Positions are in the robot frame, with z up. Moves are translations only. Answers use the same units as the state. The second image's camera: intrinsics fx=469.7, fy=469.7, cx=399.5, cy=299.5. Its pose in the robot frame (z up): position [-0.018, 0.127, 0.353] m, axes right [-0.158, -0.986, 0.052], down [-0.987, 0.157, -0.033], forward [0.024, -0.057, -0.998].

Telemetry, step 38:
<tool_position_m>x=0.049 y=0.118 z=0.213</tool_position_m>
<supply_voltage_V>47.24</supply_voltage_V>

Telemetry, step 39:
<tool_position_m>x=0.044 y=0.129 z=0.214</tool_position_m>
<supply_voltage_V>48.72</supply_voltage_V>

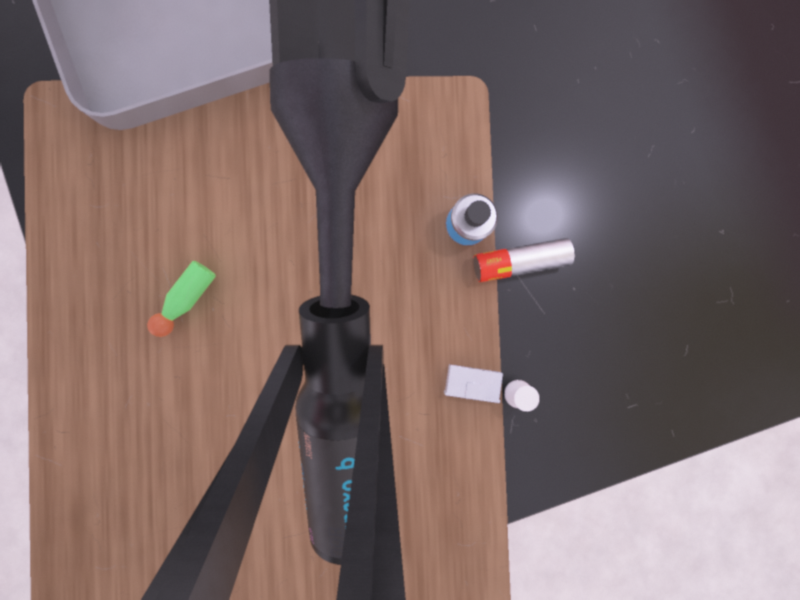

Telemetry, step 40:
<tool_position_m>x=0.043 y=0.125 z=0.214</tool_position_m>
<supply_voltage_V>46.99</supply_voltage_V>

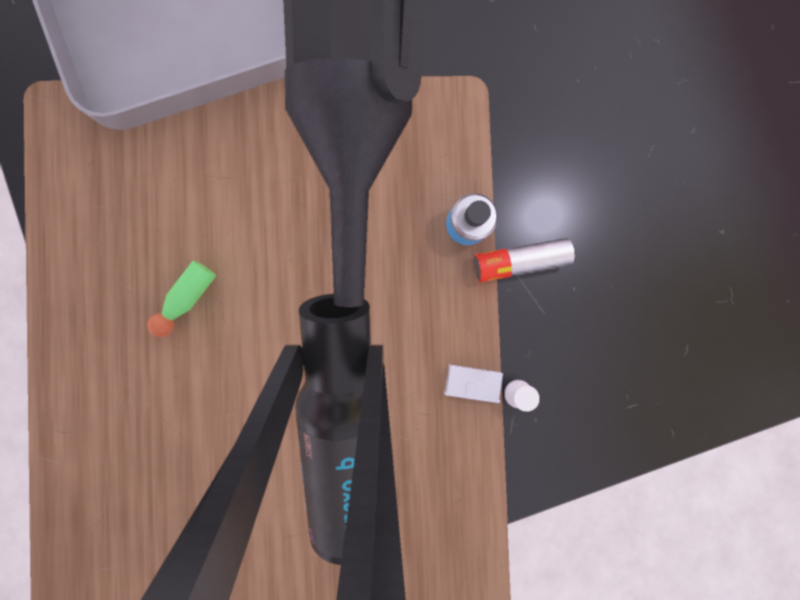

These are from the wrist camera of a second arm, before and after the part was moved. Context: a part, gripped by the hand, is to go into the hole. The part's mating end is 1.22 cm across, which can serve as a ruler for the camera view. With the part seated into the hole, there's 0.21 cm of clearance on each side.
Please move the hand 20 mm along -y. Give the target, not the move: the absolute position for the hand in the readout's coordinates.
x=0.043 y=0.105 z=0.214

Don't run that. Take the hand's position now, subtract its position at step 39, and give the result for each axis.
x=-0.001 y=-0.004 z=0.000
